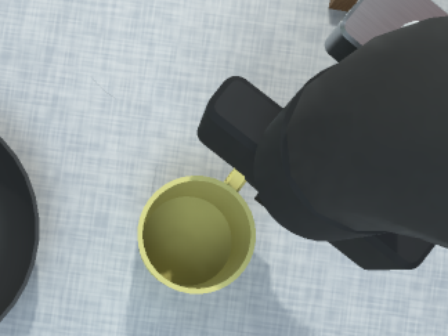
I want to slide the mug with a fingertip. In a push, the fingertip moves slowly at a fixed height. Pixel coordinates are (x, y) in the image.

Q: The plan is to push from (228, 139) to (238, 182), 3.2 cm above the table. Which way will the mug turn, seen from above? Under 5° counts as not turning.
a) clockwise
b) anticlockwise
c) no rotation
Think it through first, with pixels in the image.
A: In the image, it goes mostly down.
The center of mass is at (195, 232).
The push's line passes right of the center of mass.
Pushing down, right of the center of mass, turns it clockwise.
Answer: a
